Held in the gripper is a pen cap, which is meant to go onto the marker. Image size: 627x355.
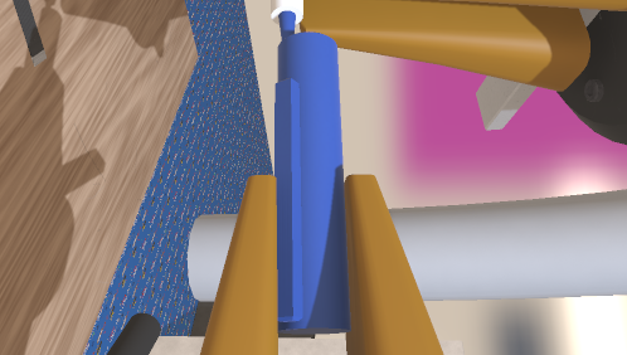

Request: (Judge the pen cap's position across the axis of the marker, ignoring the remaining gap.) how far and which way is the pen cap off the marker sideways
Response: 3.7 mm right
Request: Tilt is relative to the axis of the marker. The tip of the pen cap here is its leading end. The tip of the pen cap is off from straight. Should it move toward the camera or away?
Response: away
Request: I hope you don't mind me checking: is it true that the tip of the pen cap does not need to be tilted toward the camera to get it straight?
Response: Yes
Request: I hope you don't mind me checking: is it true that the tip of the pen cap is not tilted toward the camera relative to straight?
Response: No
